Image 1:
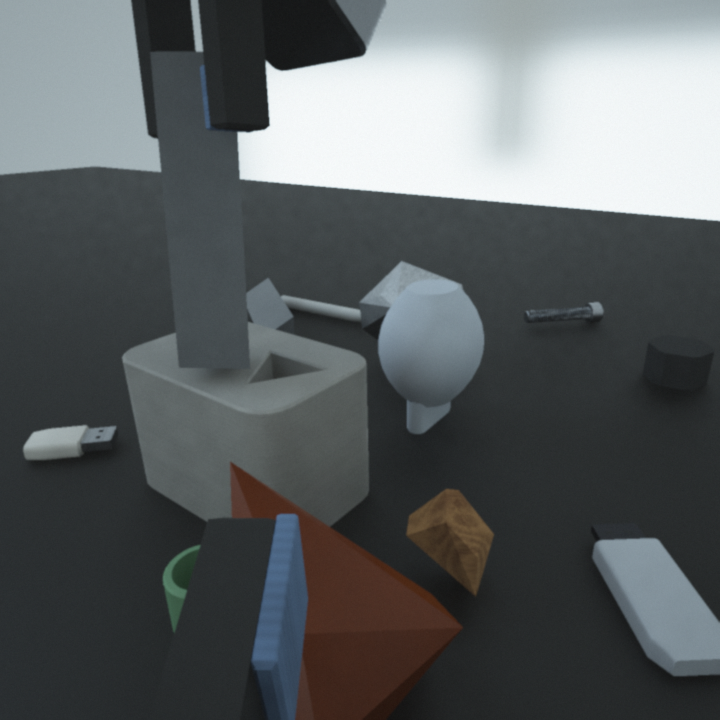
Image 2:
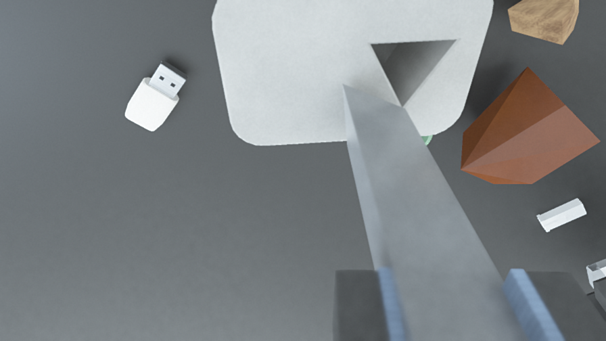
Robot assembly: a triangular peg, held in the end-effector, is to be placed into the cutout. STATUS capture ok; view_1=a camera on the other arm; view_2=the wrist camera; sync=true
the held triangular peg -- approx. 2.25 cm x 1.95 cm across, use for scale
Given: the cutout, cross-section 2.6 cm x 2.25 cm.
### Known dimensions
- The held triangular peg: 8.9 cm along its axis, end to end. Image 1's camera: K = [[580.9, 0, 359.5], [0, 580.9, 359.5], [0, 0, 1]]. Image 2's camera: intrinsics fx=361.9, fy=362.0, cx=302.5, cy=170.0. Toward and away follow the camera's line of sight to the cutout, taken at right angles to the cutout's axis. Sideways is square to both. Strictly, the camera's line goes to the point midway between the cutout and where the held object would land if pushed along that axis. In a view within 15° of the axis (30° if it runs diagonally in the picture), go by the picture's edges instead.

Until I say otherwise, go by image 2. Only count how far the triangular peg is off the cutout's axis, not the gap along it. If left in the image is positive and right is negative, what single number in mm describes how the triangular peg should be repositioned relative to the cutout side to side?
-19 mm

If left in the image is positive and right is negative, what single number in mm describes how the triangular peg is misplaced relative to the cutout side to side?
+19 mm

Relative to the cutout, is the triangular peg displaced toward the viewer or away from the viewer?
Away from the viewer

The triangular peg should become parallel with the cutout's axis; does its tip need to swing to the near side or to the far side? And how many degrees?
6° to the near side

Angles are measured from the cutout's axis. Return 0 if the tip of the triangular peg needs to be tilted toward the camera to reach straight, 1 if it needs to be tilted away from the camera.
0

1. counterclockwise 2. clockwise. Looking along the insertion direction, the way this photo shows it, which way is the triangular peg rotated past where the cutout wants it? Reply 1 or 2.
2

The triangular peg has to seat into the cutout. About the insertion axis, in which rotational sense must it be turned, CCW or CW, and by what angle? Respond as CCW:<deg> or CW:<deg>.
CCW:24

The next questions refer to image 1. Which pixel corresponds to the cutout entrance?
[281, 367]

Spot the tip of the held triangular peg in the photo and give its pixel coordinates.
[220, 362]

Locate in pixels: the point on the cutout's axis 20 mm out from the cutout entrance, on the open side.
[276, 309]

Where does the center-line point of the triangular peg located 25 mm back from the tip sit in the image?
[214, 285]

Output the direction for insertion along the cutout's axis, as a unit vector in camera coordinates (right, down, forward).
[0.02, 0.92, 0.40]

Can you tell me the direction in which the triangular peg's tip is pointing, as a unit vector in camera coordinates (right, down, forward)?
[-0.01, 0.96, 0.30]

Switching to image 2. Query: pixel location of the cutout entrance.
[410, 66]

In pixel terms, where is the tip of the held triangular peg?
[364, 113]

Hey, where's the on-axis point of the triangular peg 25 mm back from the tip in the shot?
[379, 155]

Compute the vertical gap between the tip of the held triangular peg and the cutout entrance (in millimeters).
3

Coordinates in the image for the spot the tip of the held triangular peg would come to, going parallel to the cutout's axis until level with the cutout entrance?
[362, 108]

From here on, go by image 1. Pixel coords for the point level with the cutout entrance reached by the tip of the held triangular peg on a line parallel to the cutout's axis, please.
[221, 371]
